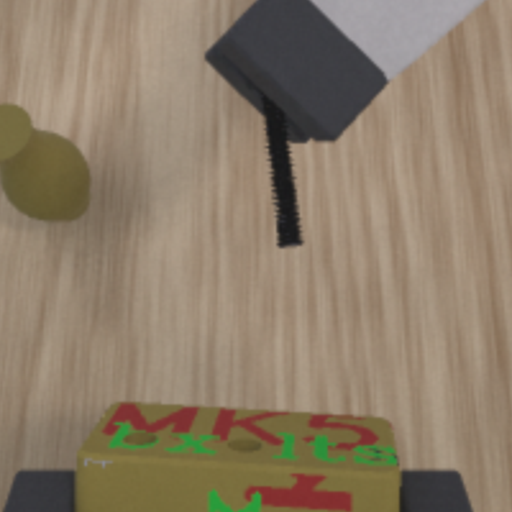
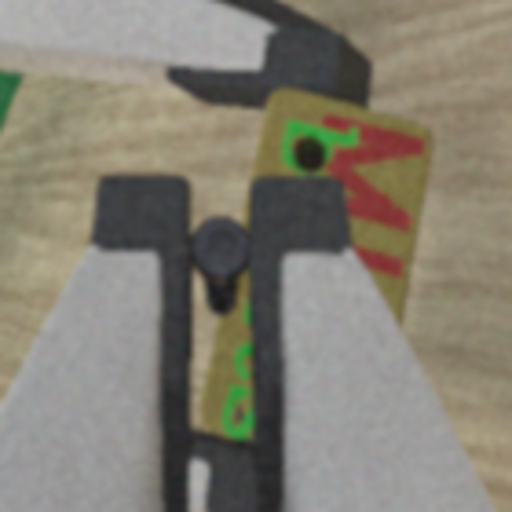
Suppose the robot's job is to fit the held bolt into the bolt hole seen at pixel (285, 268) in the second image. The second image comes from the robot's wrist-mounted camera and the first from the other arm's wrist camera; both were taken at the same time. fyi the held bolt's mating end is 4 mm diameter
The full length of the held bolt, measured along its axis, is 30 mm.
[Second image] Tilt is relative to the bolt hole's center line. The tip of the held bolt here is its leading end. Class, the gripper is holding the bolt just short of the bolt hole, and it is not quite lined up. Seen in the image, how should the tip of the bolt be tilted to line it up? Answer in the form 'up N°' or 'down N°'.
up 8.0°

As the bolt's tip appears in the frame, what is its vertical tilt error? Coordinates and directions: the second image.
Tip tilted down

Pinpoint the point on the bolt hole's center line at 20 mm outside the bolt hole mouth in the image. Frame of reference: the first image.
(248, 307)

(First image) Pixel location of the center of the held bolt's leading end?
(290, 245)

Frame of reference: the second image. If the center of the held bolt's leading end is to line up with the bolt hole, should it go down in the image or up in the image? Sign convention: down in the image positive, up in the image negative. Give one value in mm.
-4

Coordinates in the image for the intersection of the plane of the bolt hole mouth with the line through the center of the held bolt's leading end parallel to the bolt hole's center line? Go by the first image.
(284, 462)

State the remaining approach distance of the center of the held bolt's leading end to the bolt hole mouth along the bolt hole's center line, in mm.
30 mm

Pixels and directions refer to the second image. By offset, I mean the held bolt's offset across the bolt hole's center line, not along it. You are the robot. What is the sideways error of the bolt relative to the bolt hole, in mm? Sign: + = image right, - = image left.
-7 mm

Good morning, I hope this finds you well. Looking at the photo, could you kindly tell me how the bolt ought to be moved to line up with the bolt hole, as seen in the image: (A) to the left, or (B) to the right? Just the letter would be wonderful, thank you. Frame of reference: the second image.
B

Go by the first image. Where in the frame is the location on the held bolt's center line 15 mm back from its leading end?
(277, 138)

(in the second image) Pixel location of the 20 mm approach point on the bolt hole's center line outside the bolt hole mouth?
(280, 261)

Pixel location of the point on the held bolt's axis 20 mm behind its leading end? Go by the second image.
(221, 265)

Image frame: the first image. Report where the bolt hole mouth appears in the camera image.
(244, 445)

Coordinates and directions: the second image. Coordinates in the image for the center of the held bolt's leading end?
(221, 298)

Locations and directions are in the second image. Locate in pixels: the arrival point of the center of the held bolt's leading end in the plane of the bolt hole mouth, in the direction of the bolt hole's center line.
(236, 303)

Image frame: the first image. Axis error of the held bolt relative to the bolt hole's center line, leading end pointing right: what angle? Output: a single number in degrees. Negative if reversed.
8.7

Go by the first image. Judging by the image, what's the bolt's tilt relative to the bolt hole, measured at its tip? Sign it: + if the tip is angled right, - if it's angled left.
8.7°
